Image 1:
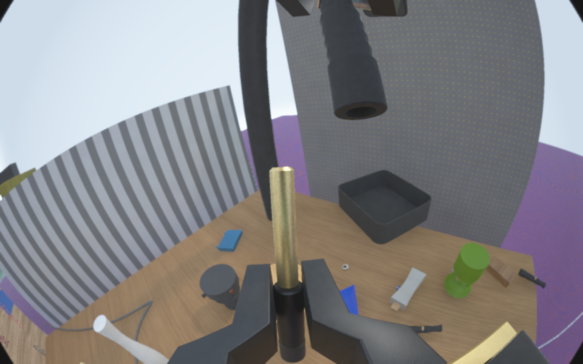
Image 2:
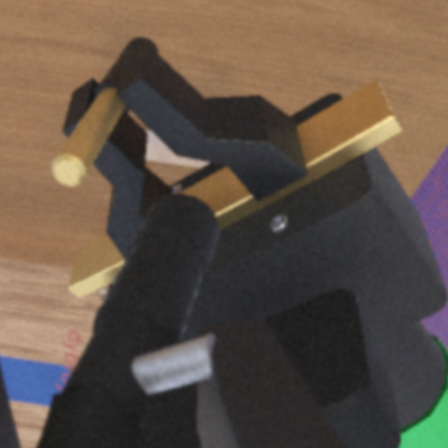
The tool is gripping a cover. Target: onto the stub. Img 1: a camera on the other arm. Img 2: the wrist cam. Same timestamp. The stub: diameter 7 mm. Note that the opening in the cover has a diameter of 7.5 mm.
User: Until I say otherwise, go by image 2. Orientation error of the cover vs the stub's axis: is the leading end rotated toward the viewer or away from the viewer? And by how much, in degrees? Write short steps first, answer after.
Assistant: If it were straight, the cover would be seen about 34° from end-on
It's seen about 32° from end-on
Its tail end leans 34 - 32 = 2° toward the viewer, so its leading end points away from the viewer
=> 2° away
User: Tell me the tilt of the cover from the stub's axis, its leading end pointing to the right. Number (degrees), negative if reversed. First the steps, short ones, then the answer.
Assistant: Leading end at (183, 225)
30 mm back along its center line: (133, 339)
If it were straight, that would be at (151, 351)
The difference has a component of 21.1 px to the left
At about 7.67 px/mm, that's 21.1 / 7.67 = 2.8 mm
Its tail end leans asin(2.8 / 30) = 5° that way, so its leading end points to the right
=> 5
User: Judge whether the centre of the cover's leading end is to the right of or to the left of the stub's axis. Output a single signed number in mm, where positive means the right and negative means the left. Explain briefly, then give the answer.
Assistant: Leading end at (183, 225), stub at (66, 172)
Gap along the axis ≈ 12.0 mm
Pushed straight on, it lands at (191, 190)
Its miss has a component of 121.9 px to the right
Scale that way ≈ 5.3 px/mm
Offset = 121.9 / 5.3 = 23.0 mm
=> 23.0
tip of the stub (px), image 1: (281, 167)
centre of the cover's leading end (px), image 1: (361, 112)
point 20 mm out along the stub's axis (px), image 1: (278, 100)
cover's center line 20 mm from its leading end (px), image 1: (346, 43)
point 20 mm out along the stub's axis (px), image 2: (31, 229)
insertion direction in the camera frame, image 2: [0.21, -0.38, 0.90]
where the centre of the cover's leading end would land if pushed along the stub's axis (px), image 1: (364, 164)
